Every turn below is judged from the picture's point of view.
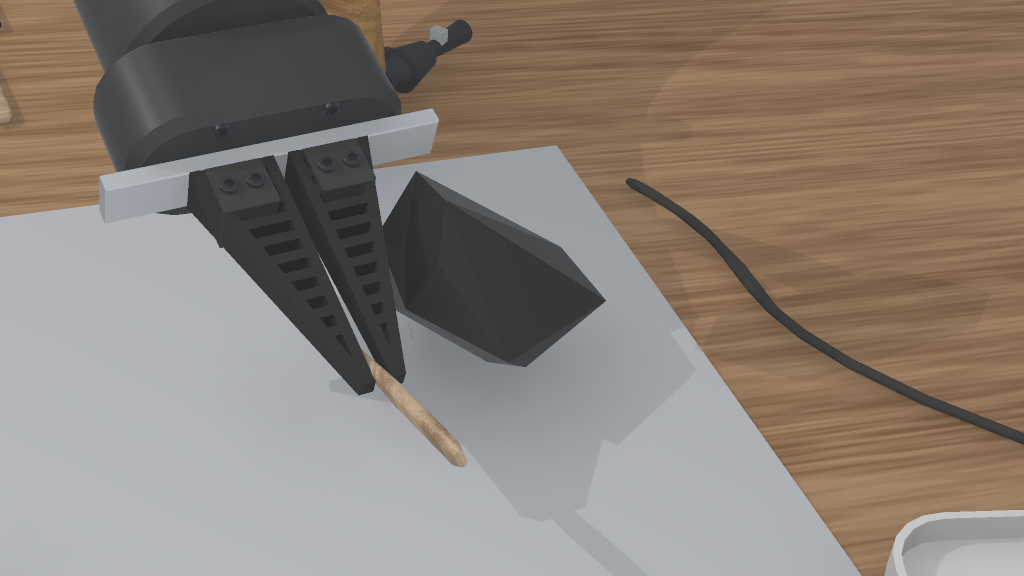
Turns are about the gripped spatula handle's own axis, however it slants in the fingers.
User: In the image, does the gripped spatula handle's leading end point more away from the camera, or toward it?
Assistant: Toward
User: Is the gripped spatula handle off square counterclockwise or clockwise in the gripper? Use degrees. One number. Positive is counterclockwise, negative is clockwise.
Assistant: 20
